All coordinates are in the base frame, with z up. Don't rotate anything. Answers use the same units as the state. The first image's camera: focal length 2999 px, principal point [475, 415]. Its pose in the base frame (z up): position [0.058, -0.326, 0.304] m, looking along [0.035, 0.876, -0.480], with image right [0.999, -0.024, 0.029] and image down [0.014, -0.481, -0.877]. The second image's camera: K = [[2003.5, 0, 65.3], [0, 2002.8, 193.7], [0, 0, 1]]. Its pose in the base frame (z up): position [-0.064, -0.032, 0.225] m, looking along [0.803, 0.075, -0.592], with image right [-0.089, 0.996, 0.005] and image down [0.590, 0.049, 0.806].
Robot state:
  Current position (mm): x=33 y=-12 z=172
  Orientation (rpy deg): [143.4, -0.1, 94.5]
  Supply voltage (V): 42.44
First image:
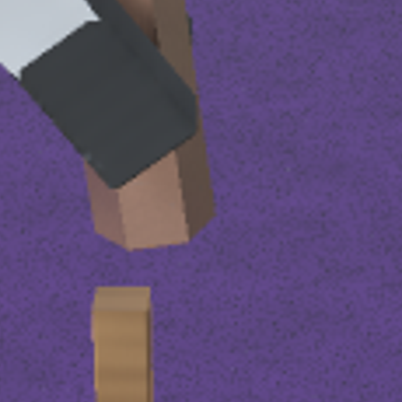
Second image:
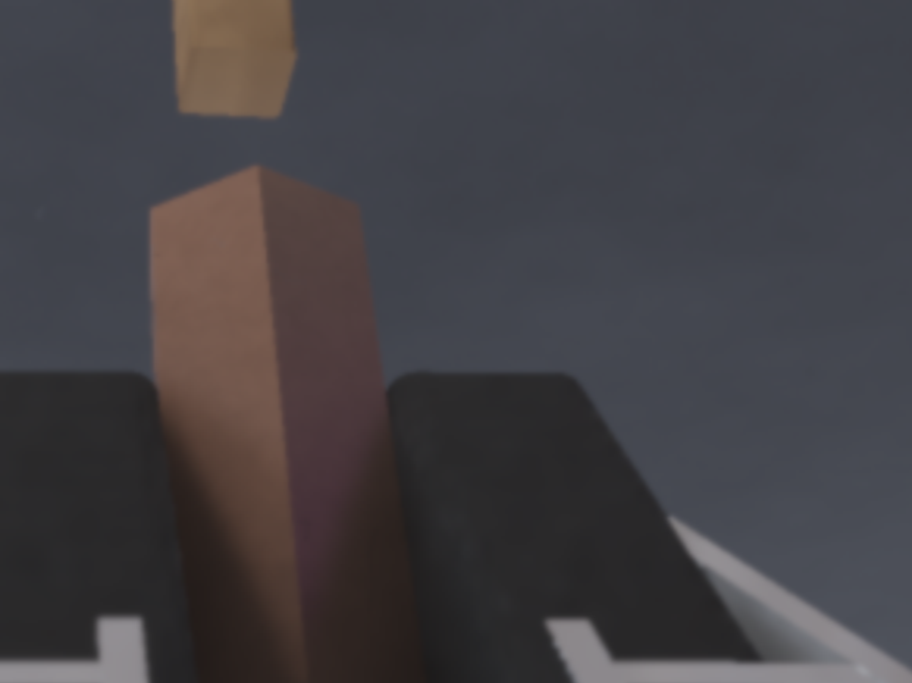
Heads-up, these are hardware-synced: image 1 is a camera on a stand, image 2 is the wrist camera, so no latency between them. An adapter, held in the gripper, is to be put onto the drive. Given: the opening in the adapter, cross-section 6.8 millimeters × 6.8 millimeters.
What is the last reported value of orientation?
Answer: [143.4, -0.1, 94.5]

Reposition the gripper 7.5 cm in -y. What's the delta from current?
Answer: x=0 y=-75 z=0
